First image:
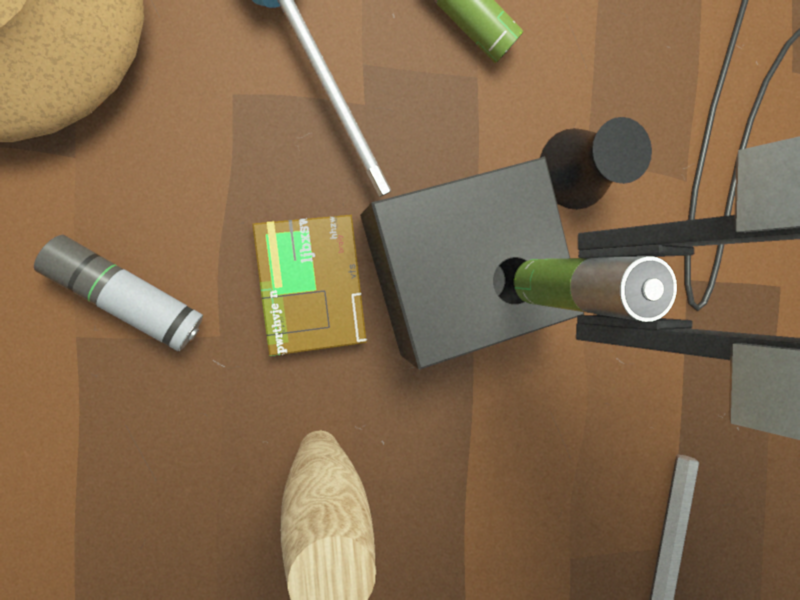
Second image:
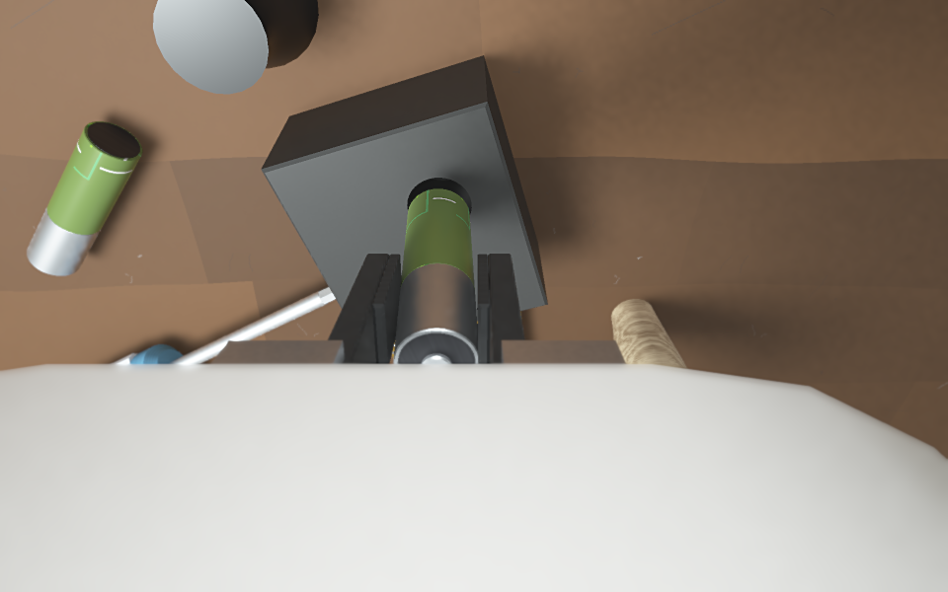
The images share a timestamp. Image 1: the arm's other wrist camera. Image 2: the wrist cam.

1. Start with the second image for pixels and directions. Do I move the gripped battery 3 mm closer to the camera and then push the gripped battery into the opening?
No. That move goes the wrong way. Tilt the gripped battery's tail end 2.9° farther from the camera, pivoting on its leading end. Shift the gripped battery 3 mm farther from the camera. Then push it straight in.
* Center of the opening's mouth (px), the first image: (515, 280)
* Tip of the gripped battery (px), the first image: (534, 281)
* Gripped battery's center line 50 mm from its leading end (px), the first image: (649, 289)
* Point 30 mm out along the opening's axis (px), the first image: (561, 281)
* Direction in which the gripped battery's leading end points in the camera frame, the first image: [-0.24, -0.07, 0.97]
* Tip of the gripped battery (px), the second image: (438, 216)
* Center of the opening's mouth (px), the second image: (439, 206)
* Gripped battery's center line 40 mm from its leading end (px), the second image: (437, 325)
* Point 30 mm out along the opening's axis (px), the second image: (435, 282)
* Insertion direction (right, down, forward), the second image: [-0.01, -0.63, 0.78]
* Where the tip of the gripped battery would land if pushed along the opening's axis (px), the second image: (439, 197)
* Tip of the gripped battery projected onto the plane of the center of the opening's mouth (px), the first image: (522, 281)
